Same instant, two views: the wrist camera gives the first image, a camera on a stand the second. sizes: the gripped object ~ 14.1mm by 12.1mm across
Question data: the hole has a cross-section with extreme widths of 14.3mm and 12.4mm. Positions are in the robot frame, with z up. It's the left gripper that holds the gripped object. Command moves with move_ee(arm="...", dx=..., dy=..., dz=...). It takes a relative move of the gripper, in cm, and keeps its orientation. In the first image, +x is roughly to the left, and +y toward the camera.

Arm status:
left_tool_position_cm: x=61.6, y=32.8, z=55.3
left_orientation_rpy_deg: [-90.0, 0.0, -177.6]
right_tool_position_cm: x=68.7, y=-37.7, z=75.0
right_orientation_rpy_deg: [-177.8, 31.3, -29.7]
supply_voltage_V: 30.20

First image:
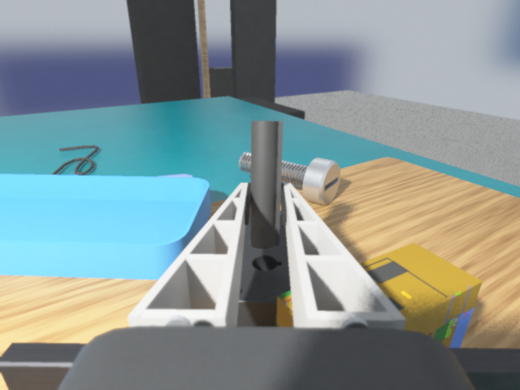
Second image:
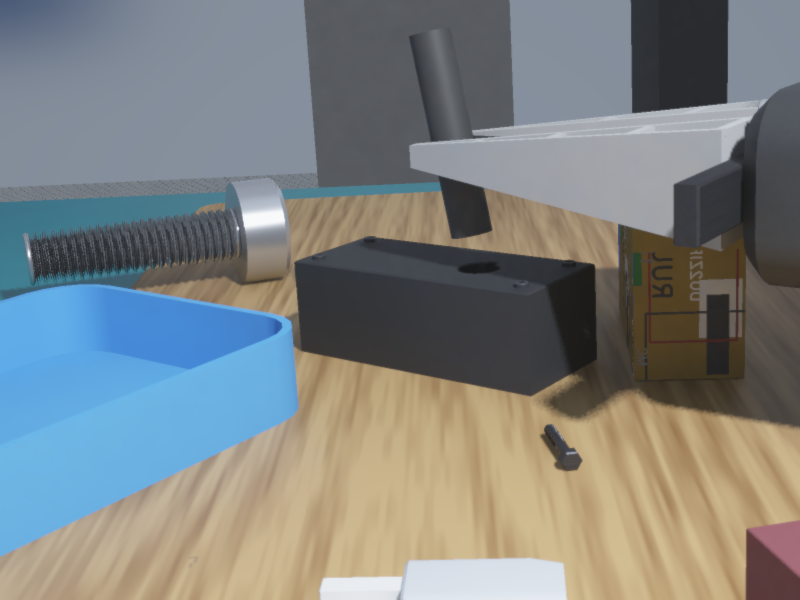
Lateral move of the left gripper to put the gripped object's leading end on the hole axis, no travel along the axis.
move_ee(arm="left", dx=-0.1, dy=0.1, dz=0.0)
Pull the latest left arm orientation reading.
[-90.0, 0.0, -177.6]
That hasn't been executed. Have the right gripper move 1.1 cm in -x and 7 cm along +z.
move_ee(arm="right", dx=-1.1, dy=0.0, dz=7.0)
